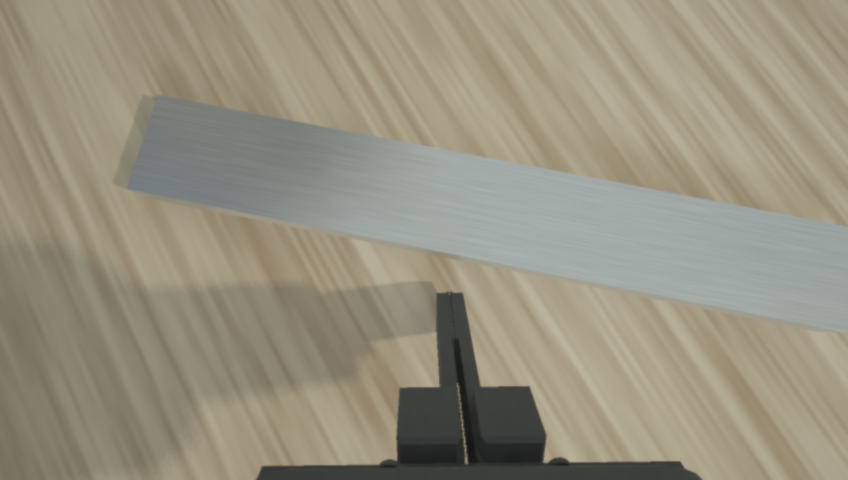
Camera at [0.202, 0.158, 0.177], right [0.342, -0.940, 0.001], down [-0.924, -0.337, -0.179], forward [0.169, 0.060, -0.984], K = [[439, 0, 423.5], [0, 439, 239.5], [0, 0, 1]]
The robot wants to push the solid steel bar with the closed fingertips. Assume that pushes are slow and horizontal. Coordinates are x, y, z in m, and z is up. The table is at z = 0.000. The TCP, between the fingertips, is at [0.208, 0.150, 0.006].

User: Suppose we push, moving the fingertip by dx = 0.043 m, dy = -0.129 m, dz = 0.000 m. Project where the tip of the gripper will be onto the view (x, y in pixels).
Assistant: [802, 321]

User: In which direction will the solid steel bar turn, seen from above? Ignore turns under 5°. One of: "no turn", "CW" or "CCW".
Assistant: no turn

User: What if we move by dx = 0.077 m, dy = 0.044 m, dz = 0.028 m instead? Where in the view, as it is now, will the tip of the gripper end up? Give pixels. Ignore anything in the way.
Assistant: [409, 61]

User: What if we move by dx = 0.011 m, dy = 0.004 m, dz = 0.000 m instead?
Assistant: [448, 279]
